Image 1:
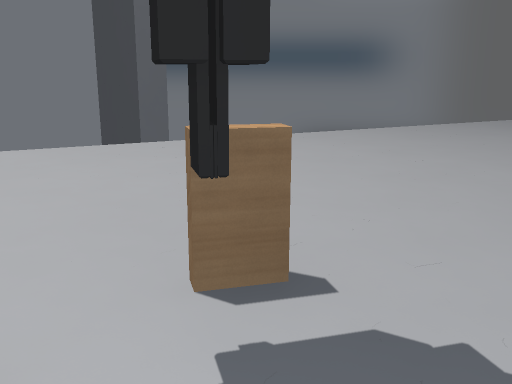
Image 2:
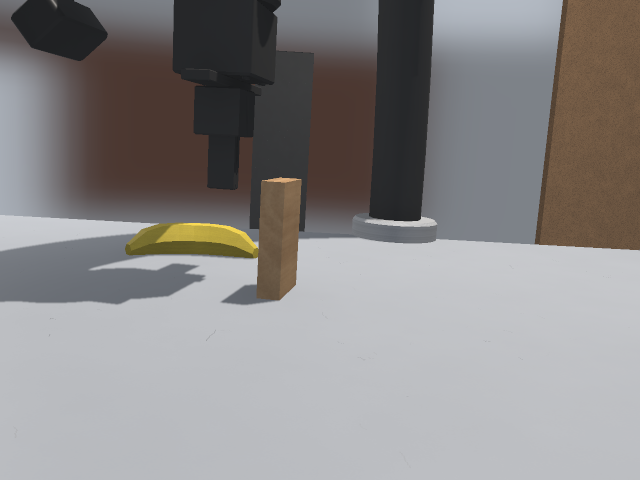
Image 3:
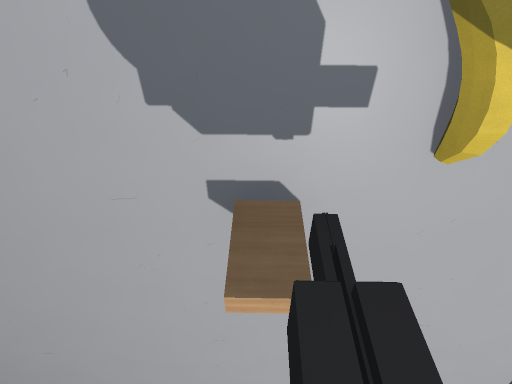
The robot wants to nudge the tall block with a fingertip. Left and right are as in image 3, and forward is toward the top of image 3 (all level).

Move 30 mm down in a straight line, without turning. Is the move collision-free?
Yes
